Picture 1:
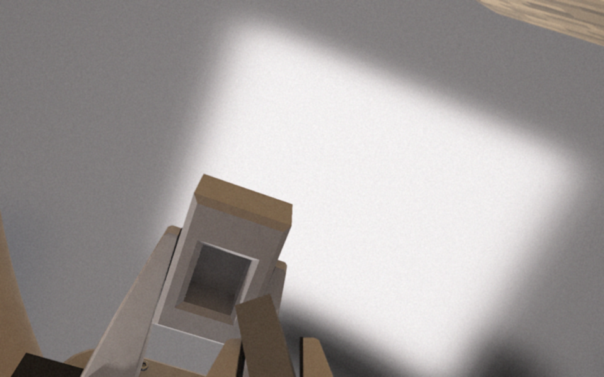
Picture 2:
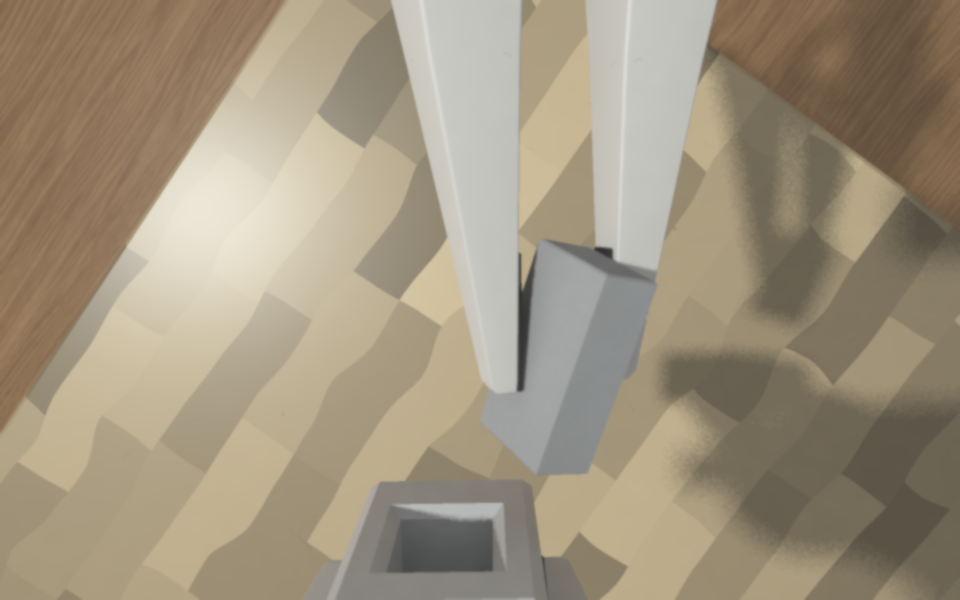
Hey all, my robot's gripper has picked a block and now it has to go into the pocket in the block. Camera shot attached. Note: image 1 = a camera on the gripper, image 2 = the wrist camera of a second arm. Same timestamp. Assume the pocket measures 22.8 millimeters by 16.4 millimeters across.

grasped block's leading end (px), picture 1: x=259, y=316
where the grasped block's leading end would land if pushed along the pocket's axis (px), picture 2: x=532, y=526
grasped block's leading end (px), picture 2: x=531, y=448
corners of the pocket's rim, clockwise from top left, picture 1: x=201, y=247, x=251, y=263, x=229, y=319, x=182, y=304
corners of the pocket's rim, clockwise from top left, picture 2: x=400, y=508, x=492, y=507, x=492, y=565, x=383, y=567
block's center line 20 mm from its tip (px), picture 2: x=570, y=337
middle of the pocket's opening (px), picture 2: x=442, y=534
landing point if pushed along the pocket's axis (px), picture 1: x=262, y=291
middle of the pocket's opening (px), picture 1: x=216, y=284
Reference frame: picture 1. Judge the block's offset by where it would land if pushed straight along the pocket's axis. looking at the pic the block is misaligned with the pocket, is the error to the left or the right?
to the right
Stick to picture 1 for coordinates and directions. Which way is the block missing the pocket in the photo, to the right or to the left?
It's missing it to the right.
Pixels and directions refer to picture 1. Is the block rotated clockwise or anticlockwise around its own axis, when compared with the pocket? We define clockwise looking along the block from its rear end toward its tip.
anticlockwise
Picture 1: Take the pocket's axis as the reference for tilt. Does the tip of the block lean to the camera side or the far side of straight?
It leans to the camera side, by 10°.
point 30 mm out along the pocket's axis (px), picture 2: x=437, y=355
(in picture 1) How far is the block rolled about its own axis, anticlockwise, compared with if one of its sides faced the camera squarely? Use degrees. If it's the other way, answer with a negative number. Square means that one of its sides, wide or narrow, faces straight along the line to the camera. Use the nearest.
5
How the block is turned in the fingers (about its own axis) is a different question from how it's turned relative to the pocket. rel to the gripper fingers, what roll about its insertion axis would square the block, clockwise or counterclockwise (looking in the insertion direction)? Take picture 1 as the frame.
clockwise
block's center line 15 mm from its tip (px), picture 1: x=269, y=357
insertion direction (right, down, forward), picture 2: [0.02, 0.99, 0.13]
